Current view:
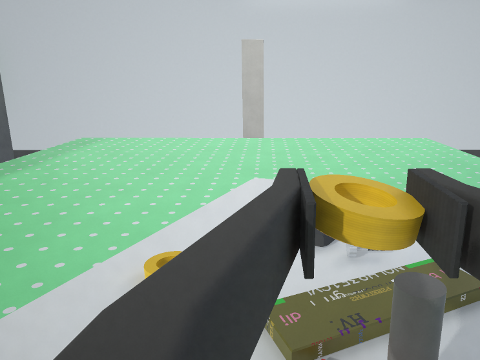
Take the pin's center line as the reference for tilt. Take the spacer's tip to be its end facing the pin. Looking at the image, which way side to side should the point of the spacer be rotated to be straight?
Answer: Right
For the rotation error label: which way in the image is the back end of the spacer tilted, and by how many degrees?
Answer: Right, 10°
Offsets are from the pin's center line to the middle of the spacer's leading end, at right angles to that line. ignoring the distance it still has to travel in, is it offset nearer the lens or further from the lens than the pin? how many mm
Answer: nearer the lens, 6.0 mm
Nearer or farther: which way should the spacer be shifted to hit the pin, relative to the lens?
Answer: Farther
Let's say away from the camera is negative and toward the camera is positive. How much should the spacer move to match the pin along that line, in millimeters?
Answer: -6.0 mm
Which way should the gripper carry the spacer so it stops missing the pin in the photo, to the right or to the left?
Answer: It should carry it to the right.
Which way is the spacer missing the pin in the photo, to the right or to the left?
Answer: It's missing it to the left.
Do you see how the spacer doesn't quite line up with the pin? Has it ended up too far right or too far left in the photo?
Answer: It's ended up too far left.
